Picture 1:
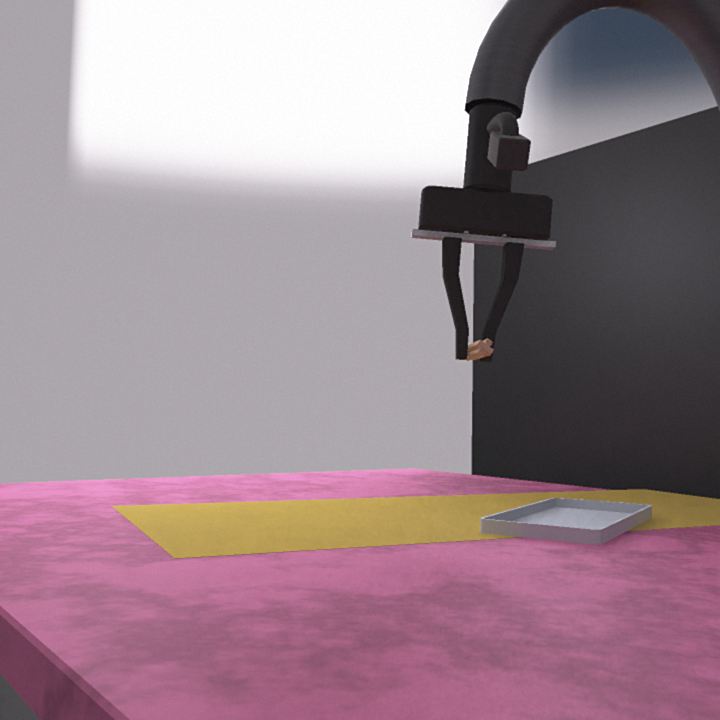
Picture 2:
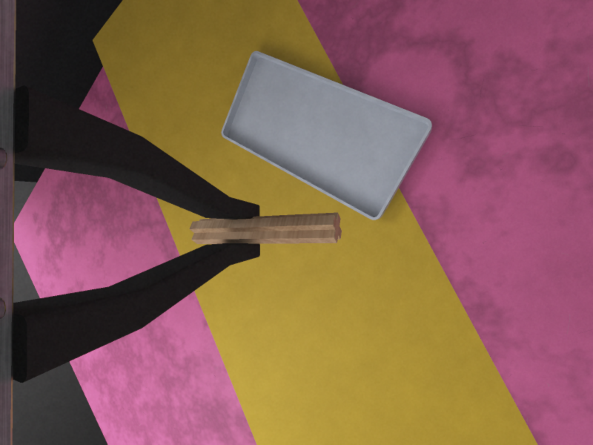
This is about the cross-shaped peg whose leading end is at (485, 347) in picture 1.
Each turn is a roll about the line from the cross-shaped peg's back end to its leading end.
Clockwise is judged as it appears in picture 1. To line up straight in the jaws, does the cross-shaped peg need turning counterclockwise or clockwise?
counterclockwise
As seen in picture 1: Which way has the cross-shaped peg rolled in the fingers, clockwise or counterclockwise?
clockwise
